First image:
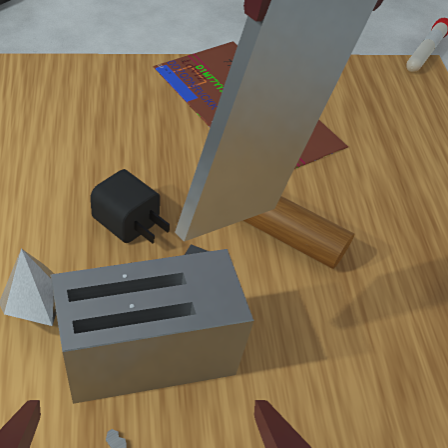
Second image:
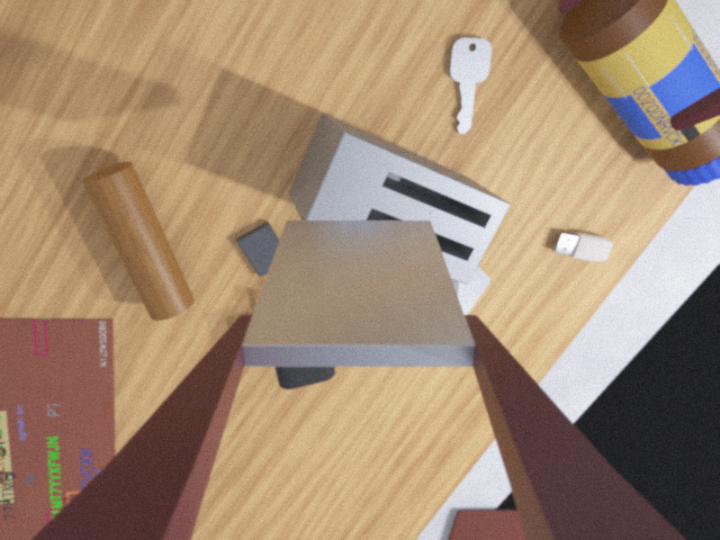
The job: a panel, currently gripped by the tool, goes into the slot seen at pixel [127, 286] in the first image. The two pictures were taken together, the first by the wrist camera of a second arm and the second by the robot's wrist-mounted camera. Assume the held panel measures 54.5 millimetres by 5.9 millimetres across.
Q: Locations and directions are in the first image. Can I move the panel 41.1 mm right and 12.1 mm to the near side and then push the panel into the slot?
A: No. That move goes the wrong way. Tilt the panel's tail end 11 deg left and 8 deg to the near side, pivoting on its leading end. Roll it 25 deg clockwise, as seen from its tail end. Move the panel 41.1 mm left and 12.1 mm to the near side. Then push it straight in.
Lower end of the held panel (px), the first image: (227, 220)
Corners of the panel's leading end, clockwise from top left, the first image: (174, 232), (265, 201), (274, 209), (183, 242)
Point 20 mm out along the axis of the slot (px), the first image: (126, 258)
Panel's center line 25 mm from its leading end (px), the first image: (249, 169)
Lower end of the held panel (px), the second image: (358, 227)
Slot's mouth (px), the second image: (421, 235)
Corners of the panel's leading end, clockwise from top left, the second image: (286, 220), (430, 220), (429, 234), (287, 234)
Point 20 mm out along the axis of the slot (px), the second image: (436, 251)
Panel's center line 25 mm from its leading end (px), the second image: (358, 249)
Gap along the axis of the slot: 36.1 mm
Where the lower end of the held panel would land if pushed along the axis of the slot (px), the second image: (339, 201)
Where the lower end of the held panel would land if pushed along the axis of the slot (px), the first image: (215, 275)
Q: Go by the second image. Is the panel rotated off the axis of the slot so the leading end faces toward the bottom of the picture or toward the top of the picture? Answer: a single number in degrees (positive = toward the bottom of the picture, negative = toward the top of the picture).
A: 1
